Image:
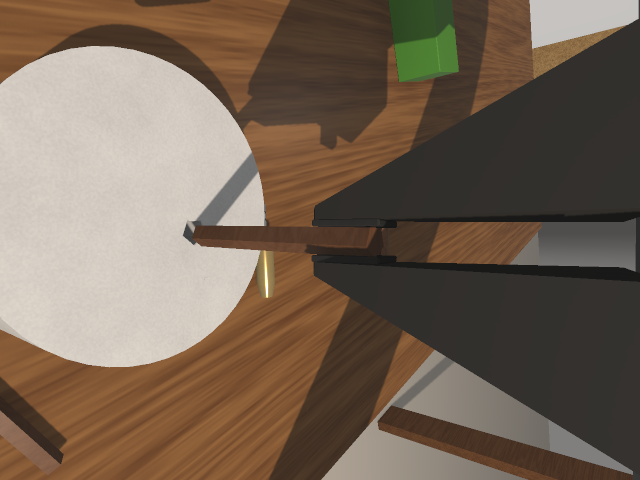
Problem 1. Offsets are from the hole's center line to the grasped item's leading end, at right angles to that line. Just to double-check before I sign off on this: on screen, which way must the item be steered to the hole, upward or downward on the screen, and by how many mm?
Upward, 1 mm
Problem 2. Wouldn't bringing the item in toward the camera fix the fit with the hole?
Yes
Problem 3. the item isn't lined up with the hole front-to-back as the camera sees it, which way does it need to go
forward, toward the camera
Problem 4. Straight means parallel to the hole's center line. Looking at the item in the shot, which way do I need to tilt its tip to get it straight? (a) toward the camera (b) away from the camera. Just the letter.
a
